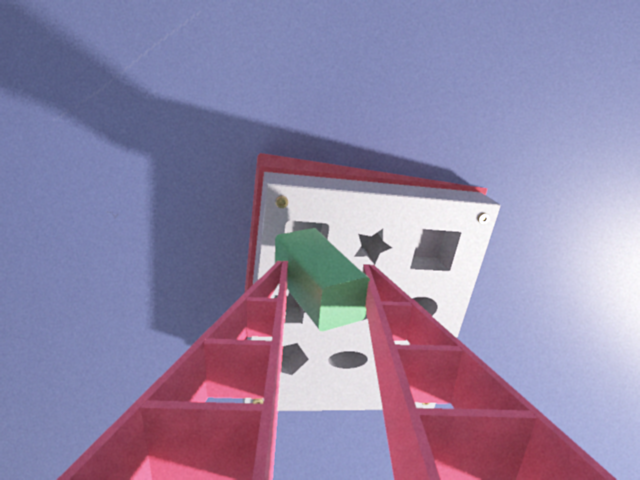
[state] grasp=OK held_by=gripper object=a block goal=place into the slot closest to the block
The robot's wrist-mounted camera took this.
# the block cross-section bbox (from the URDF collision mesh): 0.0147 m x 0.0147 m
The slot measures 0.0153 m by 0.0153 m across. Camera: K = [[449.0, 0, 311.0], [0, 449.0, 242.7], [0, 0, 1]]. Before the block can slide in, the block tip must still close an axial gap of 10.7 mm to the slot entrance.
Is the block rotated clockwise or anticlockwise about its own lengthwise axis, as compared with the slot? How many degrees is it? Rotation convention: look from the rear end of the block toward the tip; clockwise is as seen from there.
Anticlockwise, 6 degrees
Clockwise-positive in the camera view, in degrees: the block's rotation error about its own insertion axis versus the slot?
-6°
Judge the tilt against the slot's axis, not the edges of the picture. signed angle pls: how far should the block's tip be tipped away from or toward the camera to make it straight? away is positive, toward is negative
+9°
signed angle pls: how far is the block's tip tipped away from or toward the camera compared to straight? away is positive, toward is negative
-9°
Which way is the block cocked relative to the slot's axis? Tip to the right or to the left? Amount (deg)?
Left, 16 degrees
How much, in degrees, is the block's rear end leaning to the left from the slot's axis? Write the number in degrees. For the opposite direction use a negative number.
-16
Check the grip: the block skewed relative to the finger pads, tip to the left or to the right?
Left
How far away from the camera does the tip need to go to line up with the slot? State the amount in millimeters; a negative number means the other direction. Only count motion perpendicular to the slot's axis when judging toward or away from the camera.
3
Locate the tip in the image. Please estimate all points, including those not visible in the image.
(295, 251)
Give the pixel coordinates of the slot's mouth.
(305, 242)
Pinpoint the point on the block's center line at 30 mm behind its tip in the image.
(342, 302)
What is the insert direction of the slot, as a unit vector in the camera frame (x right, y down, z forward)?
[-0.16, -0.42, 0.90]
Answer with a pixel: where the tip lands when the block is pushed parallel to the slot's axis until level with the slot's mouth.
(291, 237)
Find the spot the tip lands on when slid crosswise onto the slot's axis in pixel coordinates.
(310, 255)
